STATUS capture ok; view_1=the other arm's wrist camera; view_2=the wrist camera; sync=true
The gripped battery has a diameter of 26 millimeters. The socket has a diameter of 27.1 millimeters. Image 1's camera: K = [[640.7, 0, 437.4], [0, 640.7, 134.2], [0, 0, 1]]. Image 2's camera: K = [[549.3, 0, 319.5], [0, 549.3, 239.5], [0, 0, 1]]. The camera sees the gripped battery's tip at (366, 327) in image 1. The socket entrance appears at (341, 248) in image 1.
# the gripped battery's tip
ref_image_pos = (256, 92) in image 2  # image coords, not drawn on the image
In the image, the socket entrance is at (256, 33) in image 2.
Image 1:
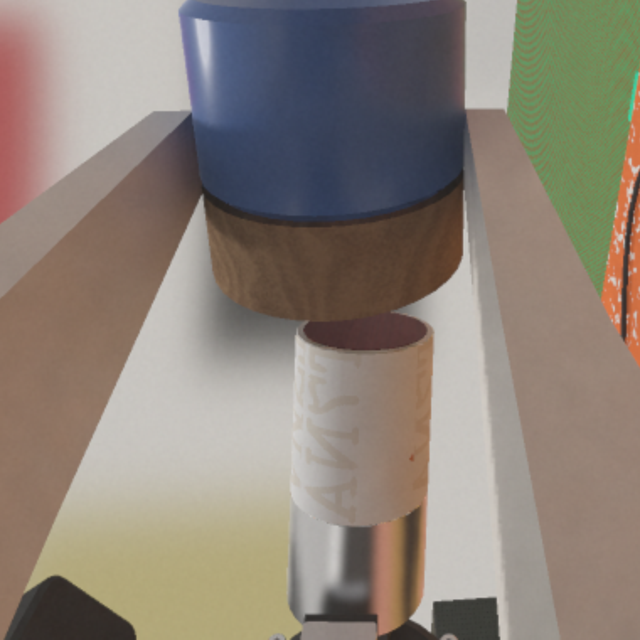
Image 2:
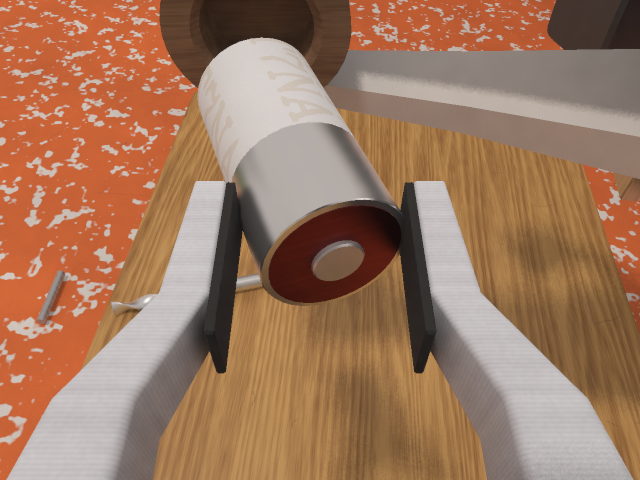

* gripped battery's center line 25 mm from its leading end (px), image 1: (361, 458)
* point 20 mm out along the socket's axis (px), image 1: (346, 340)
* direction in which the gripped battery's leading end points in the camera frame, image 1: [0.04, -1.00, -0.01]
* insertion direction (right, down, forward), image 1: [0.00, -0.95, -0.32]
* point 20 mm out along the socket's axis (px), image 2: (252, 86)
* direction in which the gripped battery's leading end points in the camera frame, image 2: [-0.34, -0.71, 0.61]
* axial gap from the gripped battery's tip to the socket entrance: 17.0 mm
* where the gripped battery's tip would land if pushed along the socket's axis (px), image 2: (259, 48)
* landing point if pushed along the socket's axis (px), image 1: (362, 248)
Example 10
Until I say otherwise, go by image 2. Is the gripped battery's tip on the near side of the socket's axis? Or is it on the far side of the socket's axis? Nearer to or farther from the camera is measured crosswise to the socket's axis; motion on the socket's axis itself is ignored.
far side
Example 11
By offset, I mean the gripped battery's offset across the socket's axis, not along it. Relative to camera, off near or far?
Far
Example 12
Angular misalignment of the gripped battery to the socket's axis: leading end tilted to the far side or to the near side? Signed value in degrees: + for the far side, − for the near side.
6
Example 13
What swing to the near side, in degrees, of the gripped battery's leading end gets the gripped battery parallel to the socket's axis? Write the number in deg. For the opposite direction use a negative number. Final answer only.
6
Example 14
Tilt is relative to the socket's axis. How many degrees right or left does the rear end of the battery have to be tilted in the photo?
18° left.
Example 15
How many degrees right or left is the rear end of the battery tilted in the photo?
18° right.
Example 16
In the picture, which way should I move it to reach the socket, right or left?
left
